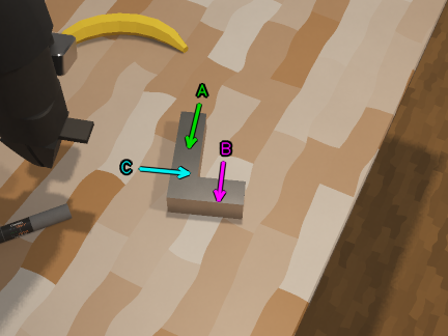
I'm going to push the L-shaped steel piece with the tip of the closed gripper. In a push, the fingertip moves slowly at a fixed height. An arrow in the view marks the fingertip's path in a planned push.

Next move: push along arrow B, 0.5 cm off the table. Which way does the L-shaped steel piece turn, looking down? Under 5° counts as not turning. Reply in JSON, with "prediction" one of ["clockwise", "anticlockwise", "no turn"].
{"prediction": "clockwise"}
